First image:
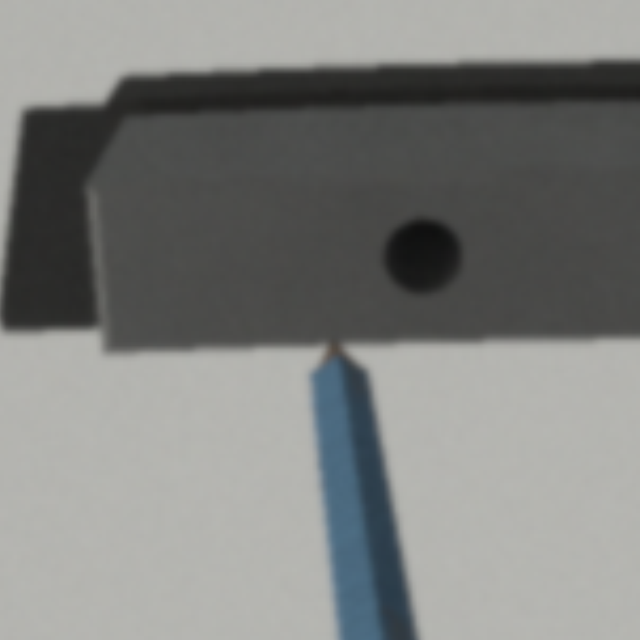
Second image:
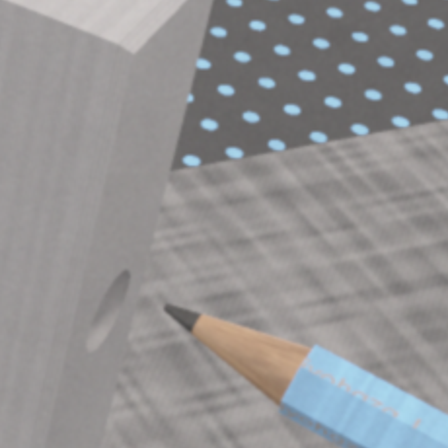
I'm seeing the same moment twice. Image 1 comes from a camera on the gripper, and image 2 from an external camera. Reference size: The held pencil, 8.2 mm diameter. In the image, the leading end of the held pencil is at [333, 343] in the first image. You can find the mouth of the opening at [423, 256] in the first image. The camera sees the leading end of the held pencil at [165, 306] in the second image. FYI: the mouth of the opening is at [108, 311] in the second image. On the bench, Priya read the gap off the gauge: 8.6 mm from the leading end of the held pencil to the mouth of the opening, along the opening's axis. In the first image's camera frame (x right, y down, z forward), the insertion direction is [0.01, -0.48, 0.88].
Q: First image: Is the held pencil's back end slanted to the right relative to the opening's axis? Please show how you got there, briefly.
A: Leading end at [333, 343]
50 mm back along its center line: [357, 505]
If it were straight, that would be at [315, 503]
The difference has a component of 41.6 px to the right
At about 9.4 px/mm, that's 41.6 / 9.4 = 4.4 mm
Its back end leans asin(4.4 / 50) = 5° that way, so its leading end points to the left
Answer: yes

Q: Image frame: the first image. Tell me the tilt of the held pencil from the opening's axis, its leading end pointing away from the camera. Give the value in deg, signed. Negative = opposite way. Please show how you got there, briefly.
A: Leading end at [333, 343]
50 mm back along its center line: [357, 505]
If it were straight, that would be at [315, 503]
The difference has a component of 1.0 px further from the camera
At about 8.55 px/mm, that's 1.0 / 8.55 = 0.1 mm
Its back end leans asin(0.1 / 50) = 0° that way
Answer: 0

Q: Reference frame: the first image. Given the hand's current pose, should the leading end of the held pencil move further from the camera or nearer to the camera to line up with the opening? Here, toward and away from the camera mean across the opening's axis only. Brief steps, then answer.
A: The first image: leading end at [333, 343], opening at [423, 256]
The second image: leading end at [165, 306], opening at [108, 311]
Let g be the gap along the axis, d the offset away from the first image's camera, and s the offset to the right in the first image
s ≈ -11.1 mm
In the first image it looks 11.0 mm out along the axis: 0.3 g + 0.95 d + 0.07 s = 11.0
In the second image it looks 5.1 mm out along the axis: 0.97 g - 0.18 d + 0.14 s = 5.1
Solving: g = 8.7 mm, d = 9.7 mm
Answer: nearer

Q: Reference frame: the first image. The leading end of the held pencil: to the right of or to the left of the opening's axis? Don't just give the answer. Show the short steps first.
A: Leading end at [333, 343], opening at [423, 256]
Gap along the axis ≈ 8.6 mm
Pushed straight in, it lands at [335, 321]
Its miss has a component of 83.9 px to the left
Scale that way ≈ 7.57 px/mm
Offset = 83.9 / 7.57 = 11.1 mm
Answer: left
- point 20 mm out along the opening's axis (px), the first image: [424, 305]
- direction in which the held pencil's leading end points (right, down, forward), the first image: [-0.08, -0.48, 0.87]
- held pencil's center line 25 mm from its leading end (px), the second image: [386, 427]
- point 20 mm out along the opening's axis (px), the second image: [272, 387]
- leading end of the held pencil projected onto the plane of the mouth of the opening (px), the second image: [92, 273]

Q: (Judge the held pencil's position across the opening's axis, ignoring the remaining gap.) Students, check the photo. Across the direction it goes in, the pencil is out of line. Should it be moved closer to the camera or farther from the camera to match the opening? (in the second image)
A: Farther

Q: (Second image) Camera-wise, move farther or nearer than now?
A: Farther
